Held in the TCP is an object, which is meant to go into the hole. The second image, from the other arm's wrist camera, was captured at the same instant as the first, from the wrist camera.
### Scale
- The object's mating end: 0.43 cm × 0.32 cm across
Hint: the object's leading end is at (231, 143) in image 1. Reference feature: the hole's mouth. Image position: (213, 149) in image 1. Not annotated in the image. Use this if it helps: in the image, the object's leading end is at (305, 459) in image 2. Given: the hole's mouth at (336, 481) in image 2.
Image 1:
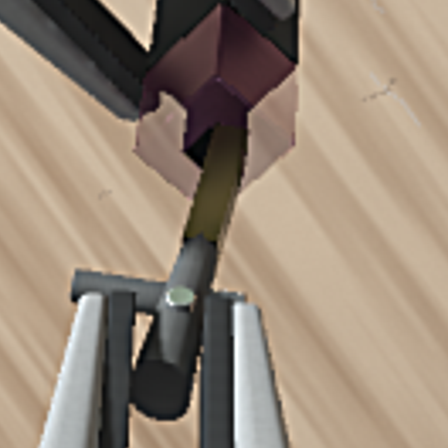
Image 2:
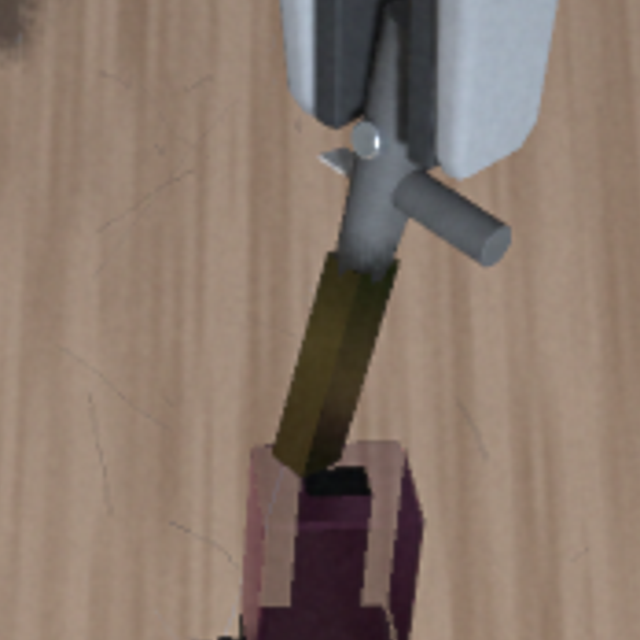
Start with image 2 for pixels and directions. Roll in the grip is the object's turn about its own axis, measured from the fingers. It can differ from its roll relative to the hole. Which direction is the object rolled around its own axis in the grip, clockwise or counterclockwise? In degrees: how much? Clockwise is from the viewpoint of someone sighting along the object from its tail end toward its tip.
1° counterclockwise

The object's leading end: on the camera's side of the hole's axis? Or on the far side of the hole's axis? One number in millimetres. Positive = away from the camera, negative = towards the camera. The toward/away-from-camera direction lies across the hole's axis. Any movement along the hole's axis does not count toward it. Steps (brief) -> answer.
Image 2: tip at (305, 459), hole at (336, 481)
Image 1: tip at (231, 143), hole at (213, 149)
Let g be the gap along the axis, d the offset away from image 2's camera, and s the offset to the right in image 2
s ≈ -2.5 mm
In image 2 it looks 1.4 mm out along the axis: 0.82 g + 0.57 d = 1.4
In image 1 it looks 1.6 mm across the axis (right is positive): 0.65 d - 0.76 s = 1.6
Solving: g = 2.0 mm, d = -0.5 mm
Final answer: -0.5

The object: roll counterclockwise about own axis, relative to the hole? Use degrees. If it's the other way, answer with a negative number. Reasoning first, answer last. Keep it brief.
Across its tip, its midline runs from (290, 448) to (320, 471)
Matched to the hole, that would run from (302, 446) to (307, 472)
So it's rolled about 39° counterclockwise
Final answer: 39
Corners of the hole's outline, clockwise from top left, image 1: (181, 153), (217, 121), (246, 145), (210, 176)
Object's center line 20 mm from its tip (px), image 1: (192, 278)
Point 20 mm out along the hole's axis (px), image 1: (203, 264)
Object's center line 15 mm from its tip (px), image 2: (356, 283)
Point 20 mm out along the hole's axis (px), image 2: (359, 240)
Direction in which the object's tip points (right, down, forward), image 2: [-0.21, 0.72, 0.66]
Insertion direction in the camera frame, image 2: [-0.04, 0.74, 0.67]
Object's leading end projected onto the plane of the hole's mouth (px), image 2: (303, 482)
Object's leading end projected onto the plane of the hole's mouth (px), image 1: (232, 132)
